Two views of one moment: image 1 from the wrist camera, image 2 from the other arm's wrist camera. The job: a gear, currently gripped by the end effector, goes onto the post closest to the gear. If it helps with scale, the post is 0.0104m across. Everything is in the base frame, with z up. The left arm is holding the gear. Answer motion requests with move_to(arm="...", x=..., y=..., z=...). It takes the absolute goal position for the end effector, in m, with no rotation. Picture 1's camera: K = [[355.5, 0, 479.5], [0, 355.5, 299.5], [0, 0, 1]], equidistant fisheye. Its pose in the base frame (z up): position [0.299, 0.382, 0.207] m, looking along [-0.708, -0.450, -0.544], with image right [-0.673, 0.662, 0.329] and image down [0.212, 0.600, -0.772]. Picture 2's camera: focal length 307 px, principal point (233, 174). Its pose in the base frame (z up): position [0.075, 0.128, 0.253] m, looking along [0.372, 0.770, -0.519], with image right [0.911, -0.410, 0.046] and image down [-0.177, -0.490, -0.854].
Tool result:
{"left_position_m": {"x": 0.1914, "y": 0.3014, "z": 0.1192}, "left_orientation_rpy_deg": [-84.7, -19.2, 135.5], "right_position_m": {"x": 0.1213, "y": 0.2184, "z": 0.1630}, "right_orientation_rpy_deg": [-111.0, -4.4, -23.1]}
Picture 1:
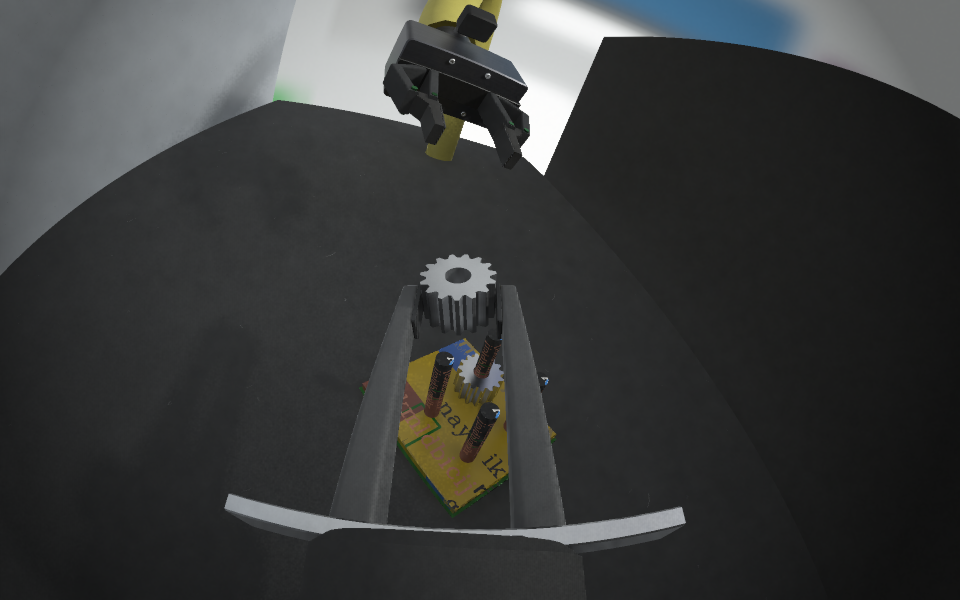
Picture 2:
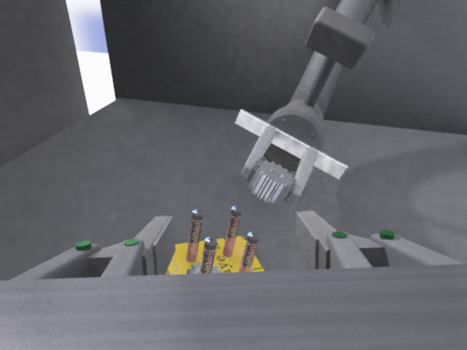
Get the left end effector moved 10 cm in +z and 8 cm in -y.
move_to(arm="left", x=0.1914, y=0.2214, z=0.2192)
